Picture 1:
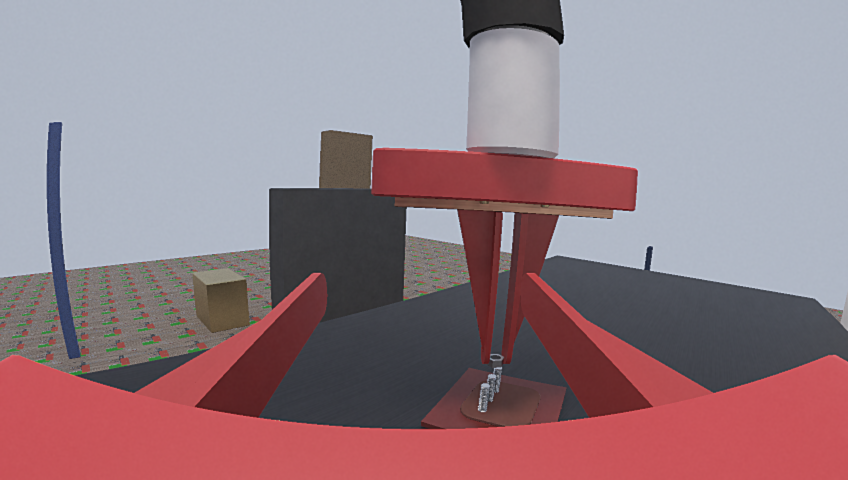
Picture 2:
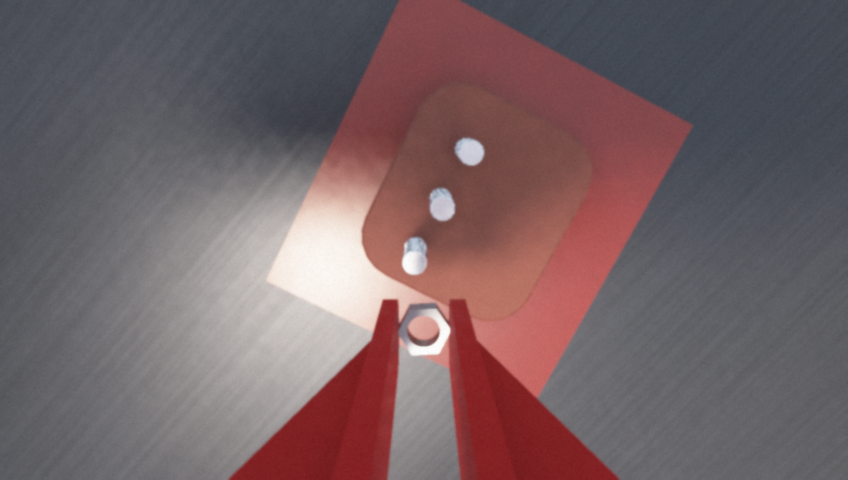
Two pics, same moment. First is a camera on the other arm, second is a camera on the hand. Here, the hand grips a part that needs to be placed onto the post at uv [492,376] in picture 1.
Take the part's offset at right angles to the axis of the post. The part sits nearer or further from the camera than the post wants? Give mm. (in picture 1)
Nearer, 22.7 mm.
